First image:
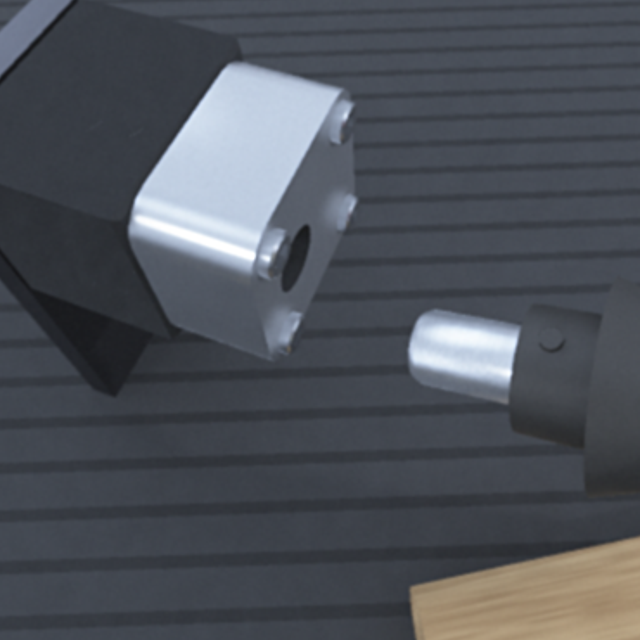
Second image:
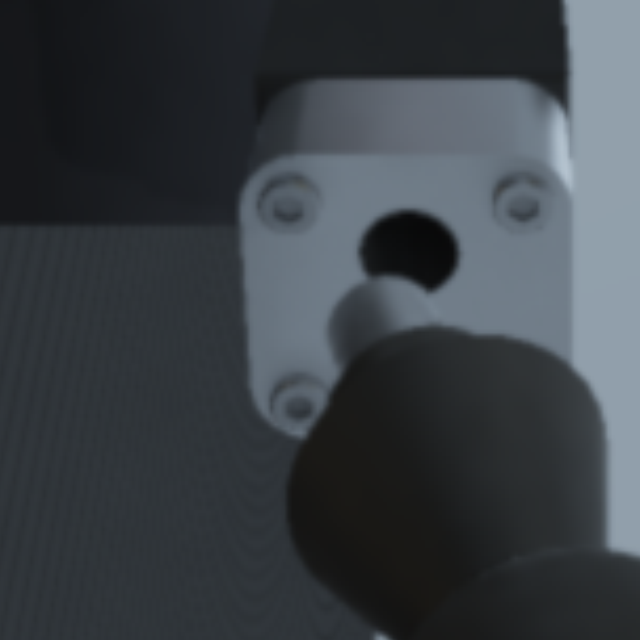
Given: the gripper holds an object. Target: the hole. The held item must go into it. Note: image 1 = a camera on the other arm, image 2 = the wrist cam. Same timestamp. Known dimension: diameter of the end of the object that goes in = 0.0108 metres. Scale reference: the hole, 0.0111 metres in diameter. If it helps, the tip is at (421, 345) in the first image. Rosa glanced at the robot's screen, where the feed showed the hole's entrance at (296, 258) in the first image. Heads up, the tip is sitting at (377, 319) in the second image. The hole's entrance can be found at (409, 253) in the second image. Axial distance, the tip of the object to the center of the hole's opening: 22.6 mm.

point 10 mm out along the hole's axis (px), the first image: (356, 278)
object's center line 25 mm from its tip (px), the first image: (598, 382)
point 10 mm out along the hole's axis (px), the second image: (405, 303)
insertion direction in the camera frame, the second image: [0.01, -0.36, 0.93]
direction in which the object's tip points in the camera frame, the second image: [-0.29, -0.34, 0.90]
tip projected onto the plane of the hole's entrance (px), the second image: (389, 205)
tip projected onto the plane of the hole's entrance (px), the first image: (281, 297)
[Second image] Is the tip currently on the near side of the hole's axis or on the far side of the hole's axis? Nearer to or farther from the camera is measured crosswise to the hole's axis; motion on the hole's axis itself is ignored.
near side
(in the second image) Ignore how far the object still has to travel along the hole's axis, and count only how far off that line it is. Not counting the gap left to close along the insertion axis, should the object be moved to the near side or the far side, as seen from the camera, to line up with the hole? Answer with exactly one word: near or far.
far
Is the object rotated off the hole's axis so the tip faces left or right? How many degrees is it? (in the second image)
left, 16.9°
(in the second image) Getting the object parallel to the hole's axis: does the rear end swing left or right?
left
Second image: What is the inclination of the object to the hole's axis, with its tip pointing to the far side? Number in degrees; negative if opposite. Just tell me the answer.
2.2
